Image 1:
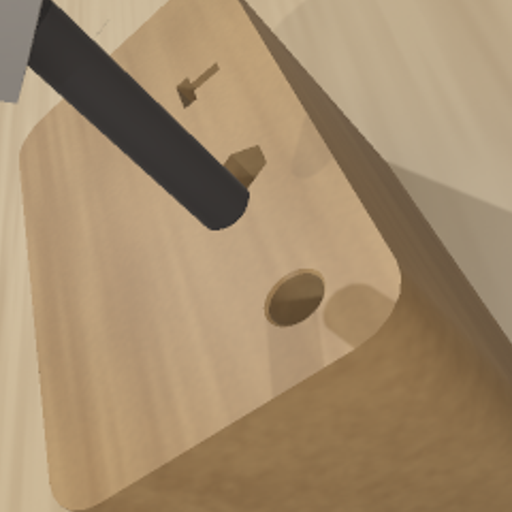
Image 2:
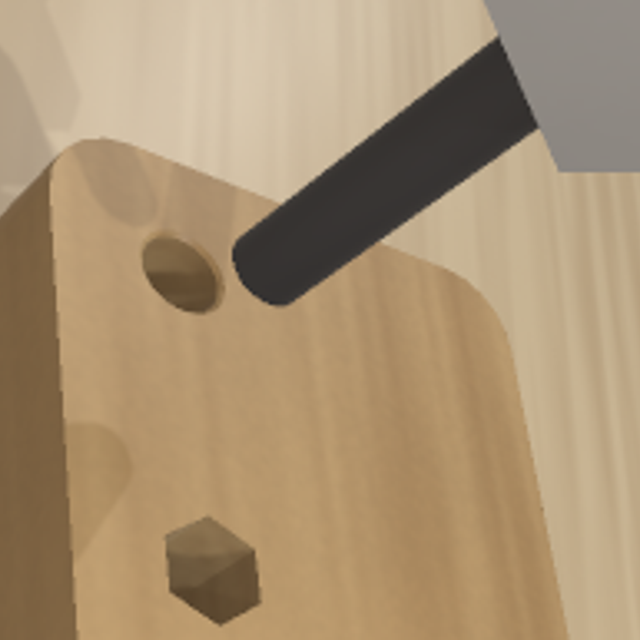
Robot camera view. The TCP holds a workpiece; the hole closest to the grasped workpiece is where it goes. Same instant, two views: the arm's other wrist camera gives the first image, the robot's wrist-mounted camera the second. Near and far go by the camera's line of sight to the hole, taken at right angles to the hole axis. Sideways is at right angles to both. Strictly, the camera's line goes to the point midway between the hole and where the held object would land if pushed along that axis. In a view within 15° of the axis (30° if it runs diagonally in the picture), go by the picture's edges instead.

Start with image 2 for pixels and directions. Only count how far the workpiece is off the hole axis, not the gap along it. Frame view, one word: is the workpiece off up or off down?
down
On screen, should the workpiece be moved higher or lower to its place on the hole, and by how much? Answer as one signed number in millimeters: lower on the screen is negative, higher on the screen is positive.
+3 mm
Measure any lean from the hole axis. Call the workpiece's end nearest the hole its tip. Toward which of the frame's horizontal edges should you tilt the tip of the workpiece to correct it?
Toward the bottom edge
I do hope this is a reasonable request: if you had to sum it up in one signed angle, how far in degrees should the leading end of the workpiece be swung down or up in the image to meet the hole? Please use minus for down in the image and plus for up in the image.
-2°
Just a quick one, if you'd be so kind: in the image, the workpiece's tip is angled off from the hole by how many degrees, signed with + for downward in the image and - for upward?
-2°
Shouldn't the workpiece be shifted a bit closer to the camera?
No
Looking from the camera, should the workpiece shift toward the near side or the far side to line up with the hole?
Far side
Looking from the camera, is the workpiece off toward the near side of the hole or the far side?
Near side
